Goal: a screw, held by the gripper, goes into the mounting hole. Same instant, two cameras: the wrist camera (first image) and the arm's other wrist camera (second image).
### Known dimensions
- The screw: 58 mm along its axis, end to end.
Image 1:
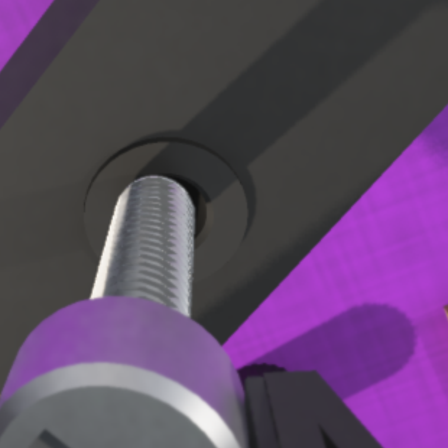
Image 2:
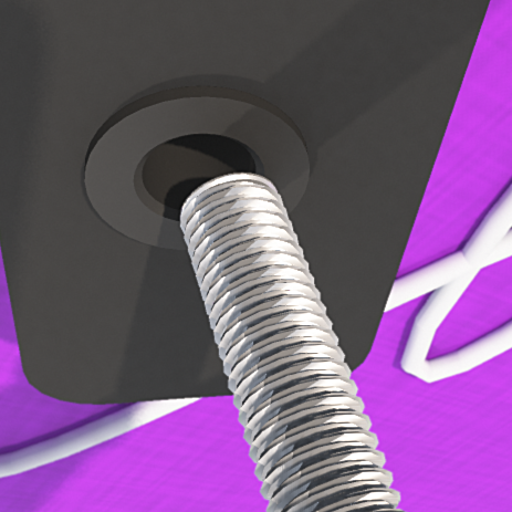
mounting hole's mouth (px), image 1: [165, 217]
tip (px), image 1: [155, 210]
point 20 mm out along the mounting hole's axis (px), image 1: [178, 295]
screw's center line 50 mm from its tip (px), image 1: [120, 433]
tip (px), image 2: [229, 205]
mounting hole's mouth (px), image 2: [200, 180]
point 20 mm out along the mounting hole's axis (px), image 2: [212, 323]
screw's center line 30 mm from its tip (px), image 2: [309, 436]
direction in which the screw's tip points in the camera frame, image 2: [-0.34, -0.73, 0.59]
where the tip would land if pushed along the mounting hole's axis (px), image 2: [226, 186]
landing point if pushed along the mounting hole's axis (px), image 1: [154, 201]

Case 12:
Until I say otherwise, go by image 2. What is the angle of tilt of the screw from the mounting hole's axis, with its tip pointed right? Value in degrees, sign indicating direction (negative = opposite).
-10

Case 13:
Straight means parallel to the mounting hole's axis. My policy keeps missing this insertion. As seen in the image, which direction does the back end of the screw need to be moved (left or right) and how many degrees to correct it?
Left, 10 degrees

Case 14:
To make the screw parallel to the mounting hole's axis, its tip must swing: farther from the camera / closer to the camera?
farther

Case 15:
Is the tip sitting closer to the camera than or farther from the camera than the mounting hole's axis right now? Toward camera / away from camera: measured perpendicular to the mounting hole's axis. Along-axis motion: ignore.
farther

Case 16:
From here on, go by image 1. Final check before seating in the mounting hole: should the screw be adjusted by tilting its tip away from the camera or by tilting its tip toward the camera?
It should be adjusted by tilting its tip 7° toward the camera.

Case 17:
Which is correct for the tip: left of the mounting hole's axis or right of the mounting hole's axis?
left
